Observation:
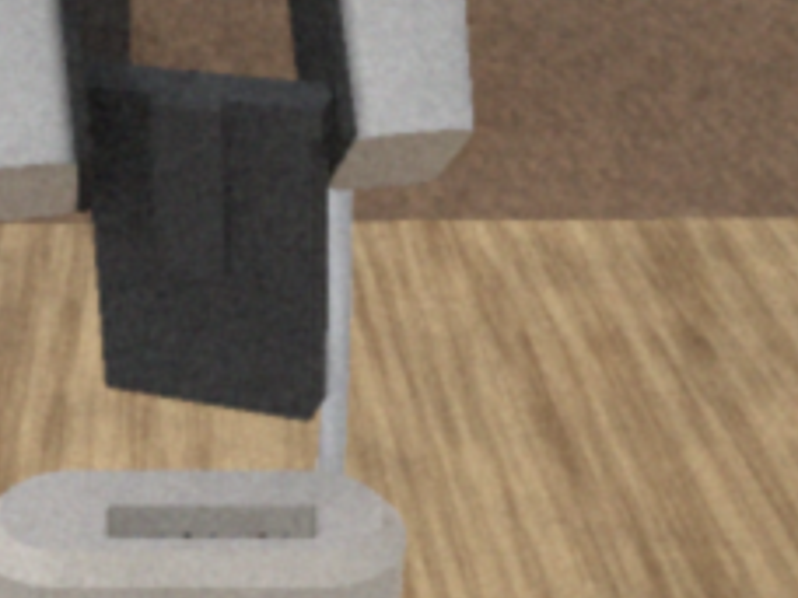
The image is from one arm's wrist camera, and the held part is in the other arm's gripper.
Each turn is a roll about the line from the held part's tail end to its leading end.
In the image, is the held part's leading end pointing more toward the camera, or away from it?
Away
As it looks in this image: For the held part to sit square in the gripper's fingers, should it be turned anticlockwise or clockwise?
Anticlockwise
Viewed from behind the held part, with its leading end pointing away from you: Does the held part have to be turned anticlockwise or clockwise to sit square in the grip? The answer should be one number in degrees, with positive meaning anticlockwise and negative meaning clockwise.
29
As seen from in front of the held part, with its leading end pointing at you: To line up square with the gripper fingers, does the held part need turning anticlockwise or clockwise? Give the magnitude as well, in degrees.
29° clockwise
